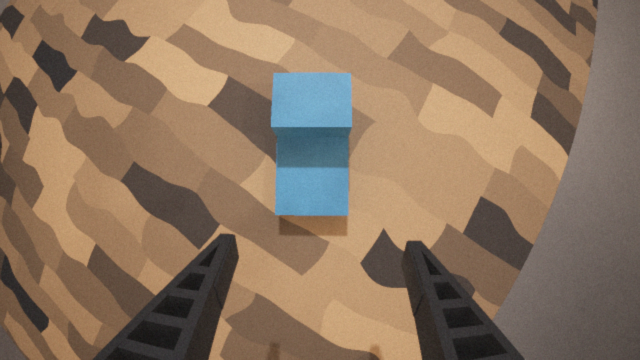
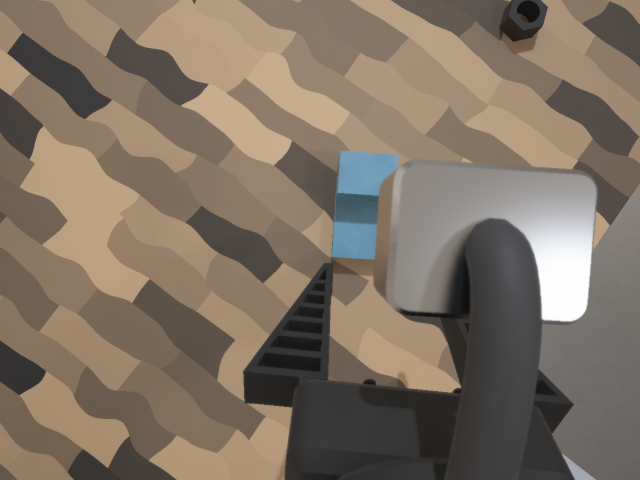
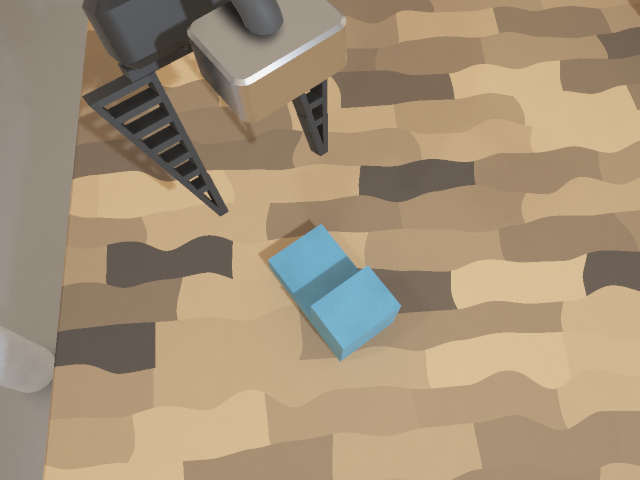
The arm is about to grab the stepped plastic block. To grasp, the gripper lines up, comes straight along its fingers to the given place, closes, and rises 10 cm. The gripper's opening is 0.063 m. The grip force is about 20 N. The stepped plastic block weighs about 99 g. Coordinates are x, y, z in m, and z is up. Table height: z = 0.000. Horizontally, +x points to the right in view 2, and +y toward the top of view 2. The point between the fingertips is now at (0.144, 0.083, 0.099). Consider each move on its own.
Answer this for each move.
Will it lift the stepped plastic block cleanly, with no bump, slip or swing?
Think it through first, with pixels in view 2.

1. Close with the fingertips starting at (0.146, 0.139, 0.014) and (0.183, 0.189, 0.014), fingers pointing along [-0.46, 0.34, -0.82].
Open fingertips: (365, 208) and (407, 151)
Their height above the table: 0.014 m
Way in: a finger hits the stepped plastic block at (374, 214).
Answer: No.

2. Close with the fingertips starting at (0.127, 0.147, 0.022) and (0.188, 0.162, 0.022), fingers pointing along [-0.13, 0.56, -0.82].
Open fingertips: (345, 196) and (416, 179)
Their height above the table: 0.022 m
Way in: a finger hits the stepped plastic block at (346, 195).
Answer: No.

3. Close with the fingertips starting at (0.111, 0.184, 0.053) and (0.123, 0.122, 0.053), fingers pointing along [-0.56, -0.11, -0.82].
Open fingertips: (326, 142) and (342, 222)
Their height above the table: 0.053 m
Way in: clear.
Between the pads: nothing. They close 0.012 m to the side of it.
Answer: No.
